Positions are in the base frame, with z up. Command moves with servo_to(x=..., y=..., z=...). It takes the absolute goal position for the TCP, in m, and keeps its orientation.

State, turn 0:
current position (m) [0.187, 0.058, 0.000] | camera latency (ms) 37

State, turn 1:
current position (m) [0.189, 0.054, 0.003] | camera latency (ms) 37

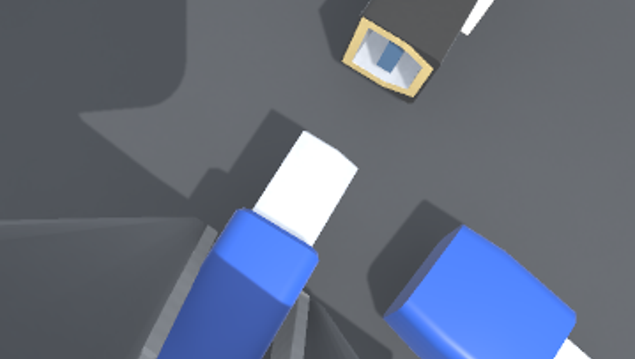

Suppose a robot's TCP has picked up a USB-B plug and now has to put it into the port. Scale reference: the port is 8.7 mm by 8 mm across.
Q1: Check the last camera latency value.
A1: 37 ms
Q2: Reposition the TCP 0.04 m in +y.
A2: servo_to(x=0.189, y=0.094, z=0.003)
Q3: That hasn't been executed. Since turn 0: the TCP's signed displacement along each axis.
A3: [0.002, -0.004, 0.003]
